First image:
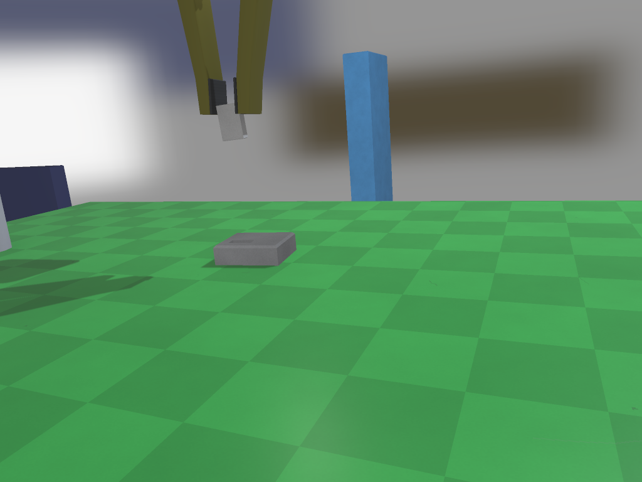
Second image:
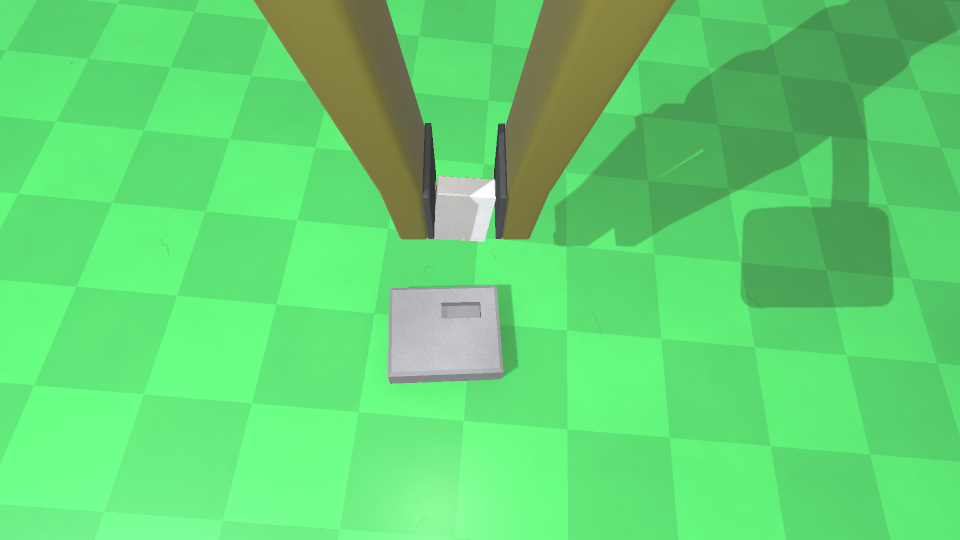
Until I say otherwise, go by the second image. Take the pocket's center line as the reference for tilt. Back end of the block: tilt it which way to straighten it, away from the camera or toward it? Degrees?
Toward the camera, 3°
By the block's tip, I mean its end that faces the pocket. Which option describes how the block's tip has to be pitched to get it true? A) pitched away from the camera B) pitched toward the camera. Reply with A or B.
A
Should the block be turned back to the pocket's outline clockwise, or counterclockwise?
counterclockwise
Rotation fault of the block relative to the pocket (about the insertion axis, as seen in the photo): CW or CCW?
CW
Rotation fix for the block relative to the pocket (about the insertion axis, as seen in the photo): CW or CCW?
CCW
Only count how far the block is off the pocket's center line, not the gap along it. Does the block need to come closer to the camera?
No.
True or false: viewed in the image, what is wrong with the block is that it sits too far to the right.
False
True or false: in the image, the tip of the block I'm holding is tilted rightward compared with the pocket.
False
